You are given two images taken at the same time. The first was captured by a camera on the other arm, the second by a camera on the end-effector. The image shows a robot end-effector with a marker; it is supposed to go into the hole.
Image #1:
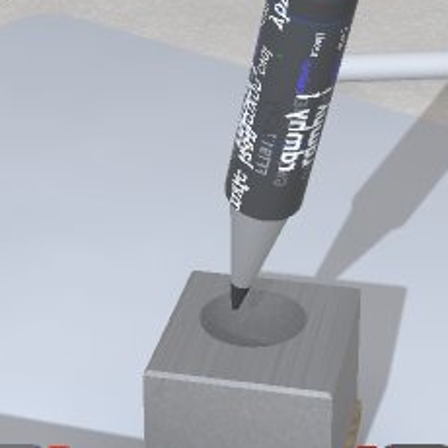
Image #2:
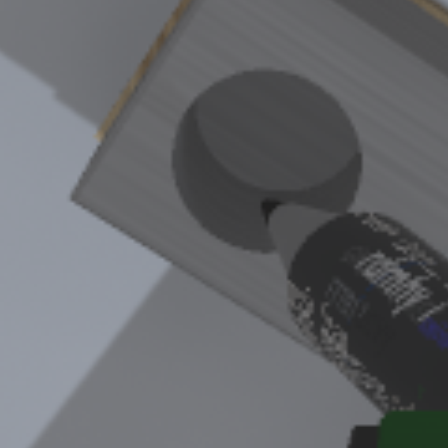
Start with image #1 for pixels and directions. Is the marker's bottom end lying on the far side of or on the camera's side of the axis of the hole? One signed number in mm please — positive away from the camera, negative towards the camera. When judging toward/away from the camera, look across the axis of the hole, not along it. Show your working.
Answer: Image #1: leading end at [235, 307], hole at [253, 317]
Image #2: leading end at [266, 205], hole at [266, 162]
Let g be the gap along the axis, d the offset away from image #1's camera, and s the offset to the right in image #1
s ≈ -4.0 mm
In image #1 it looks 2.2 mm out along the axis: 0.85 g + 0.53 d = 2.2
In image #2 it looks 1.4 mm across the axis (right is positive): -1.0 d + 0.1 s = 1.4
Solving: g = 3.7 mm, d = -1.8 mm
Answer: -1.8
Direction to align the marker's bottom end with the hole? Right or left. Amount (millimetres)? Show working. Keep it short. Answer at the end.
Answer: Leading end at [235, 307], hole at [253, 317]
Gap along the axis ≈ 3.8 mm
Pushed straight in, it lands at [235, 321]
Its miss has a component of 18.1 px left
Scale that way ≈ 4.48 px/mm
Offset = 18.1 / 4.48 = 4.0 mm
Answer: Right, 4.0 mm
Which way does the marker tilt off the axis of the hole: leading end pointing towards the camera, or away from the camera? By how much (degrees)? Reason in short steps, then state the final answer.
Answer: If it were straight, the marker would be seen about 58° from end-on
It's seen about 41° from end-on
Its tail end leans 58 - 41 = 17° towards the camera, so its leading end points away from the camera
Answer: Away, 17 deg
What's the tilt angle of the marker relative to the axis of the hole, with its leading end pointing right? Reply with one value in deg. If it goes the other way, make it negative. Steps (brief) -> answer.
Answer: Leading end at [235, 307]
50 mm back along its center line: [275, 146]
If it were straight, that would be at [234, 100]
The difference has a component of 40.4 px right
At about 4.9 px/mm, that's 40.4 / 4.9 = 8.2 mm
Its tail end leans asin(8.2 / 50) = 9° that way, so its leading end points left
Answer: -9
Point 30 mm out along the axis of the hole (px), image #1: [253, 198]
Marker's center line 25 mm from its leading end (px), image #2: [326, 256]
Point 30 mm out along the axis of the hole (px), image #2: [246, 234]
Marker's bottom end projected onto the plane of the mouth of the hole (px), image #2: [269, 196]
